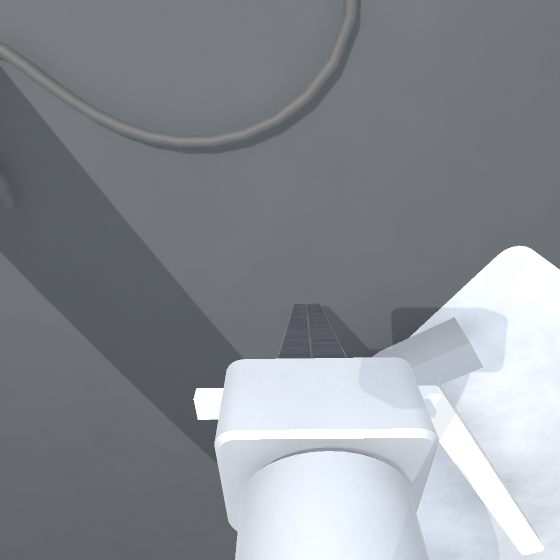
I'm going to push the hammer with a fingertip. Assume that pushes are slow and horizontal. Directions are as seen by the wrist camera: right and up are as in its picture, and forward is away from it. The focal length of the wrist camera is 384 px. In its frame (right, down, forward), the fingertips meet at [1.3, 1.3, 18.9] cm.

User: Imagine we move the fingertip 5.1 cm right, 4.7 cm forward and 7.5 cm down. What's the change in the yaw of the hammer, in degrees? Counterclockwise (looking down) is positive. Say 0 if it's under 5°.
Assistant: 37
